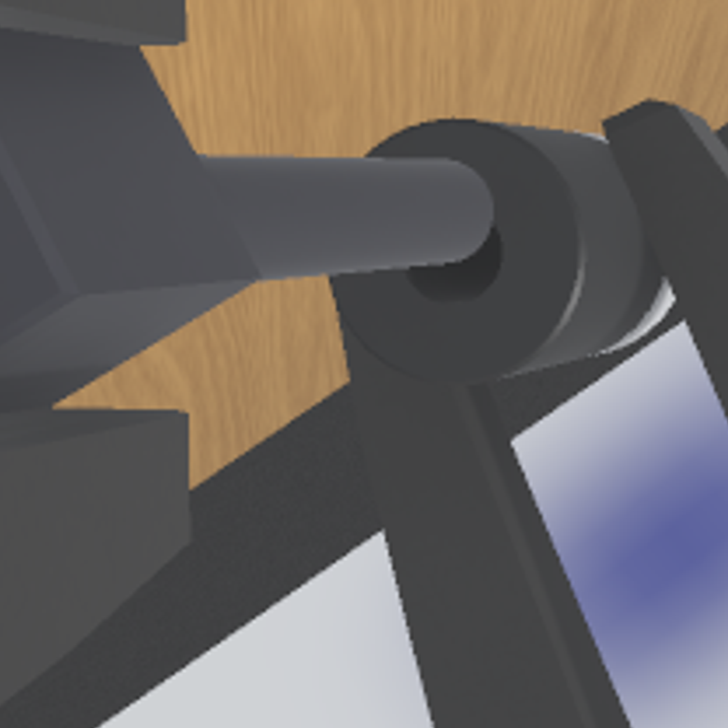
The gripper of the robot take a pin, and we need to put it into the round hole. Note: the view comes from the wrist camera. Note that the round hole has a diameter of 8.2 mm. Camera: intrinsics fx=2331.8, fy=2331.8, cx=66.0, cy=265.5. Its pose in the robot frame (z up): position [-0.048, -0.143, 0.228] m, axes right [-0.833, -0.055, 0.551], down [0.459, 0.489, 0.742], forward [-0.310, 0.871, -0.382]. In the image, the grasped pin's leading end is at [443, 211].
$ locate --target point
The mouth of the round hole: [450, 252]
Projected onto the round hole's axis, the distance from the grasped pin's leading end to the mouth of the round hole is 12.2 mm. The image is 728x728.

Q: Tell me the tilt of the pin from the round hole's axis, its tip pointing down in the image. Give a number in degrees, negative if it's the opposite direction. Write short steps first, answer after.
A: Tip at [443, 211]
50 mm back along its center line: [137, 223]
If it were straight, that would be at [174, 213]
The difference has a component of 8.9 px down in the image
At about 18.62 px/mm, that's 8.9 / 18.62 = 0.5 mm
Its back end leans asin(0.5 / 50) = 1° that way, so its tip points up in the image
Answer: -1
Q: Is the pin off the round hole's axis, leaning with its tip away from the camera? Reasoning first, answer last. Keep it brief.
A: Tip at [443, 211]
50 mm back along its center line: [137, 223]
If it were straight, that would be at [174, 213]
The difference has a component of 36.8 px away from the camera
At about 17.09 px/mm, that's 36.8 / 17.09 = 2.2 mm
Its back end leans asin(2.2 / 50) = 3° that way, so its tip points towards the camera
Answer: No
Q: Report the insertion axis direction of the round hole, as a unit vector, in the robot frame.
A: [-0.65, 0.75, -0.12]
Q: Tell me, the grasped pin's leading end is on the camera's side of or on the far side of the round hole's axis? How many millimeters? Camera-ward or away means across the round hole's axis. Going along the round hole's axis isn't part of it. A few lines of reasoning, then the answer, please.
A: Tip at [443, 211], round hole at [450, 252]
Gap along the axis ≈ 12.2 mm
Pushed straight in, it lands at [488, 211]
Its miss has a component of 39.0 px towards the camera
Scale that way ≈ 12.55 px/mm
Offset = 39.0 / 12.55 = 3.1 mm
Answer: Camera's side, 3.1 mm
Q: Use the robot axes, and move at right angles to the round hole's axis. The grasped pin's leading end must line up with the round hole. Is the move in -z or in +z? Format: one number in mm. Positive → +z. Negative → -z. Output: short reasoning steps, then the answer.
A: Move down in the image ≈ 3.1 mm, along [0.43, 0.49, 0.76]
Move away from the camera ≈ 3.1 mm, along [0.63, 0.44, -0.64]
z: 3.1 × 0.76 + 3.1 × -0.64 = 0.4 mm
Answer: 0.4
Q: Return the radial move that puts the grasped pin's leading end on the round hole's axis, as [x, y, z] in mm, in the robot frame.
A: [3.3, 2.9, 0.4]
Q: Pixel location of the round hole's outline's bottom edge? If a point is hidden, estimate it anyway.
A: [452, 304]
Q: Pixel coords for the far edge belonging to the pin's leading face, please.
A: [394, 213]
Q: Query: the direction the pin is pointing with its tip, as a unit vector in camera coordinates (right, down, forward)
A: [0.47, -0.03, 0.88]
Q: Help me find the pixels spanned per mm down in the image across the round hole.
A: 12.8
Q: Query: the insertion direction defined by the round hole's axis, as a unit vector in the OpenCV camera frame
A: [0.43, -0.02, 0.90]
